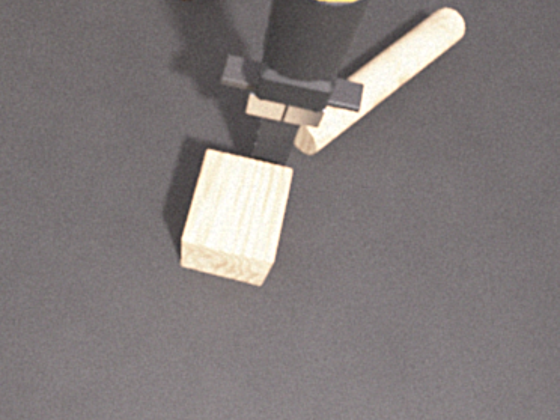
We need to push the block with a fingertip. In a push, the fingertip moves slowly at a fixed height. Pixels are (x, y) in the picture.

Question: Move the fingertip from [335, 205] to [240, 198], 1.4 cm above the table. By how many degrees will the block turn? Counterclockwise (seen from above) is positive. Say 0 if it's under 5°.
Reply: 33

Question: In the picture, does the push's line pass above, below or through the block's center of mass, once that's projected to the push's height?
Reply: Above it

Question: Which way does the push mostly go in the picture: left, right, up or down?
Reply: left
